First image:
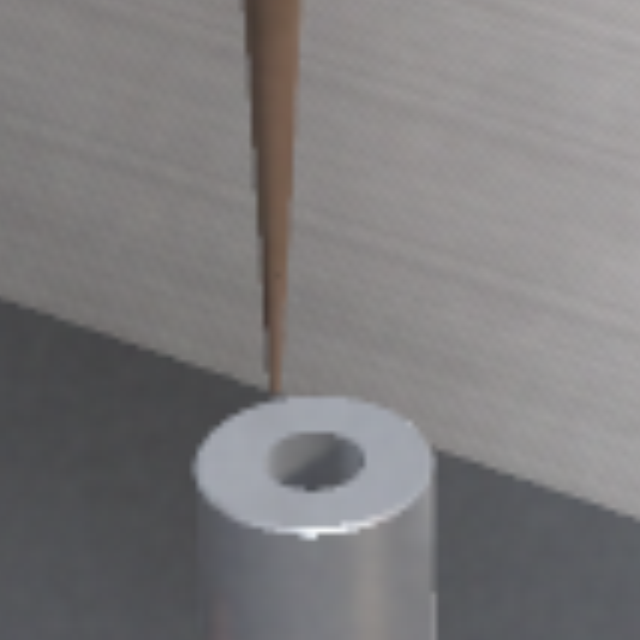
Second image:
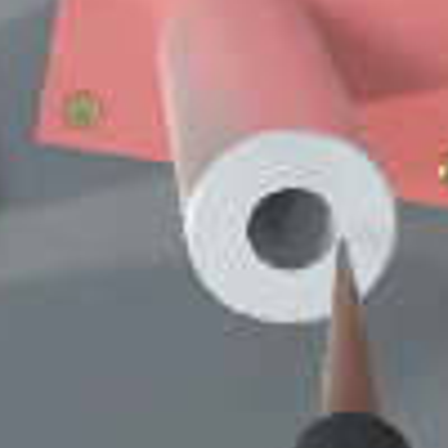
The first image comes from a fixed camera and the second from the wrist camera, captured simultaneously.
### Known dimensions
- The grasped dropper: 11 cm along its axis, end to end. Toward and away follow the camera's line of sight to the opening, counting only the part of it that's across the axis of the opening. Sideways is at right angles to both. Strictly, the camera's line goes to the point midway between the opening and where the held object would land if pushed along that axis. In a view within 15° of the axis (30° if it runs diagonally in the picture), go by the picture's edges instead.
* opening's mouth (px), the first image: (313, 461)
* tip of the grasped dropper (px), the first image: (274, 389)
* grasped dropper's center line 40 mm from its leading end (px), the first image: (272, 33)
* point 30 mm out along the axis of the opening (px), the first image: (305, 169)
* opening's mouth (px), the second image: (292, 229)
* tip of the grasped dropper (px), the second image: (343, 243)
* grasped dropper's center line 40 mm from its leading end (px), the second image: (350, 415)
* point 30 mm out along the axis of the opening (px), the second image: (334, 367)
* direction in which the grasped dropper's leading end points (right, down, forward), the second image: [0.18, -0.24, 0.95]
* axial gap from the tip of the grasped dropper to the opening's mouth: 5.7 mm
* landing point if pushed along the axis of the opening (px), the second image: (334, 220)
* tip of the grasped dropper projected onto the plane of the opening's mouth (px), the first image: (276, 443)

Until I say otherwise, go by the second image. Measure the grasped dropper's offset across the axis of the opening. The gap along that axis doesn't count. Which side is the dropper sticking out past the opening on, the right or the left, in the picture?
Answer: right

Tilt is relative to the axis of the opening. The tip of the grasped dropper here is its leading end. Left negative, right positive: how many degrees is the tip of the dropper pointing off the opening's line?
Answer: 6°

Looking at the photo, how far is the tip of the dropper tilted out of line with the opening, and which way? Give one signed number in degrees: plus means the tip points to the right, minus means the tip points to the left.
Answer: 6°

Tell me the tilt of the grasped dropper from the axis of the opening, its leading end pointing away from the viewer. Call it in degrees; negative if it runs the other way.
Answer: 6

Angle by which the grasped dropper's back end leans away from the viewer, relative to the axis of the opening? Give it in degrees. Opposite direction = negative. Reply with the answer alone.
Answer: -6

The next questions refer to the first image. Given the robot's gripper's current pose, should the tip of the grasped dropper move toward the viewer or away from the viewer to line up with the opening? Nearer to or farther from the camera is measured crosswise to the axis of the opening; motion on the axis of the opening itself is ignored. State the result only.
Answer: toward

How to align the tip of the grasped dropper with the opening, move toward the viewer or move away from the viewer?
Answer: toward
